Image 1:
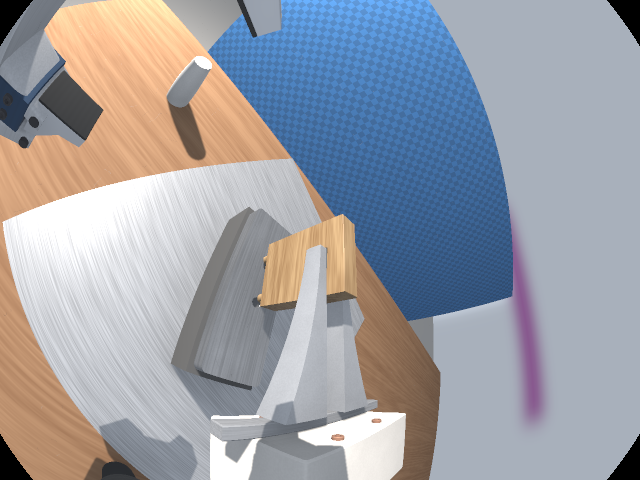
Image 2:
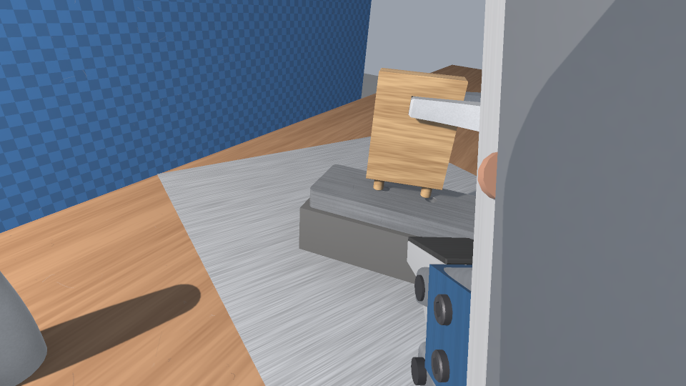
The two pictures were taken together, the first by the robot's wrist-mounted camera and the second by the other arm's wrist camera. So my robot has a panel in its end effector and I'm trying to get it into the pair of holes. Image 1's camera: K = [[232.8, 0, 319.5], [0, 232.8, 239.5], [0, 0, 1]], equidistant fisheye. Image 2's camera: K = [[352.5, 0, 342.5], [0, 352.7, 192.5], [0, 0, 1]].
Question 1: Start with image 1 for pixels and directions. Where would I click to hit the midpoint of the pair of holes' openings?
[261, 283]

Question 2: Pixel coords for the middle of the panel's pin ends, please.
[263, 279]

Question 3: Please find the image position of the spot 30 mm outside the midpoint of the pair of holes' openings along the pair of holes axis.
[291, 276]

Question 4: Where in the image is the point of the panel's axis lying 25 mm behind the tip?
[287, 272]

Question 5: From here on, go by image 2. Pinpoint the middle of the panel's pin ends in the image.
[401, 192]

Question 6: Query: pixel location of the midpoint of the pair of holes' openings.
[407, 193]

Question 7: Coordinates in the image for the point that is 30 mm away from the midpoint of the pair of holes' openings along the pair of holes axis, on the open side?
[415, 149]

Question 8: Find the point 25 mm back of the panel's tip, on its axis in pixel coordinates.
[408, 155]

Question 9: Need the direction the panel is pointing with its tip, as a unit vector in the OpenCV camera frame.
[-0.08, 0.87, 0.48]

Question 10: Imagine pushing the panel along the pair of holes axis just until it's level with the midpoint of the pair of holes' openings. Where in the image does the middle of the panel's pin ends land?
[401, 192]

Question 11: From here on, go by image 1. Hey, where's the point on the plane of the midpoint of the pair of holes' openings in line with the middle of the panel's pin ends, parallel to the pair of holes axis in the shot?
[263, 279]

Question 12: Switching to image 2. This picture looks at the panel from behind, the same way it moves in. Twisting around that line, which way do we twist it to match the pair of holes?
Clockwise.

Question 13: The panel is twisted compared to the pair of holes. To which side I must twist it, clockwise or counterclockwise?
Clockwise

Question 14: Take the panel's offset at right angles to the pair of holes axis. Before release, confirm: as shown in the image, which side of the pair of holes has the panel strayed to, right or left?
Left

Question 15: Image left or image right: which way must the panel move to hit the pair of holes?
Image right

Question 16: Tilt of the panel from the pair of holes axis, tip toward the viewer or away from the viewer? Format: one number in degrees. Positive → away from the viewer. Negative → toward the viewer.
0

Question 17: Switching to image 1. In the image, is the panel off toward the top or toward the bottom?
Top

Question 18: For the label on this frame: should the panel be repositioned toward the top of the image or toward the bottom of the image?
Bottom
